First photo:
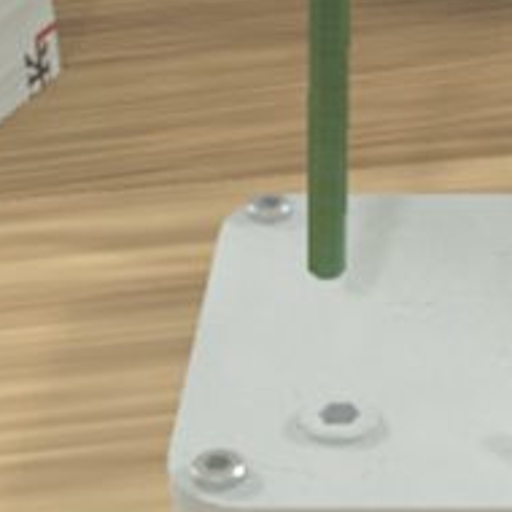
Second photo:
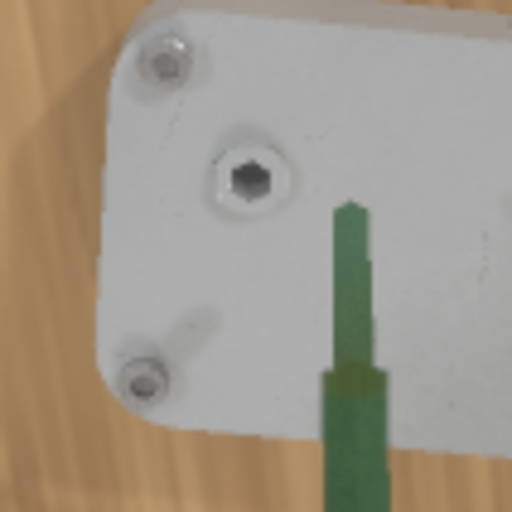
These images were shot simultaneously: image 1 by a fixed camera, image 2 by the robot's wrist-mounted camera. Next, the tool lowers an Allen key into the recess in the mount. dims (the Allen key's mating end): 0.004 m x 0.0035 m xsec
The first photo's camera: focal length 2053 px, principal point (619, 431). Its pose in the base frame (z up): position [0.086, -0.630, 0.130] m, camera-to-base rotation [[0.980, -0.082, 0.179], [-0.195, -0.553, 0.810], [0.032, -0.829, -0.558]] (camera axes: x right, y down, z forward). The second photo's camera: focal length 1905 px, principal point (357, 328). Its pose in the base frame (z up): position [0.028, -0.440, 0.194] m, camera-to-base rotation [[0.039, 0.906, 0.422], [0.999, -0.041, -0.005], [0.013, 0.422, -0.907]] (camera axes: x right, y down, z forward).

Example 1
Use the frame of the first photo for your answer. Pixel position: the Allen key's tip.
(326, 272)
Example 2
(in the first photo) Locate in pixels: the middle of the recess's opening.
(338, 413)
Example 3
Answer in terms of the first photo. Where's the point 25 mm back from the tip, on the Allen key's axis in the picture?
(328, 49)
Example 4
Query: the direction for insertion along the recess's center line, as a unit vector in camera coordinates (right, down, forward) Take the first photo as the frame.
[-0.03, 0.83, 0.56]
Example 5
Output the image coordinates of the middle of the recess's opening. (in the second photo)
(250, 181)
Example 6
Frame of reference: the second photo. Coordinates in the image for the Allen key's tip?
(350, 218)
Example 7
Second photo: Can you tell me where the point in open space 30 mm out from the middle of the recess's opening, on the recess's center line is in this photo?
(237, 302)
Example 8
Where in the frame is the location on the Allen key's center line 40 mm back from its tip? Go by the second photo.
(355, 434)
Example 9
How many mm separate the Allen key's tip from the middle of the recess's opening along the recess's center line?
11.2 mm
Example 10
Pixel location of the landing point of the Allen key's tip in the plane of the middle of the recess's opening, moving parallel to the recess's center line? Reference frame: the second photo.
(349, 178)
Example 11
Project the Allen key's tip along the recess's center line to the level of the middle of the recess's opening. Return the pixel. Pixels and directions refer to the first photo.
(331, 362)
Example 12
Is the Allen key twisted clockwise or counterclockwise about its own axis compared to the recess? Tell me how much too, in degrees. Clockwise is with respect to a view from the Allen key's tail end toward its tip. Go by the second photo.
Unclear from this view: probably between 4 deg counterclockwise and 33 deg counterclockwise. A closer look or another angle would help.
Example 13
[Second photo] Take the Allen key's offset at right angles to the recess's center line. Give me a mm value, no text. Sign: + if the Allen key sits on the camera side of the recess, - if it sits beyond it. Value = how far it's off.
0.8
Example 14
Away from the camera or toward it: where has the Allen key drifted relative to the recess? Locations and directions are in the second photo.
Toward it
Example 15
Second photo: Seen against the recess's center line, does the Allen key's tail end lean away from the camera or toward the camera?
away
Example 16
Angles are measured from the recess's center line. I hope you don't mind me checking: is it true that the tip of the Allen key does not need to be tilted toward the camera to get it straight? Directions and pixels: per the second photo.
Yes
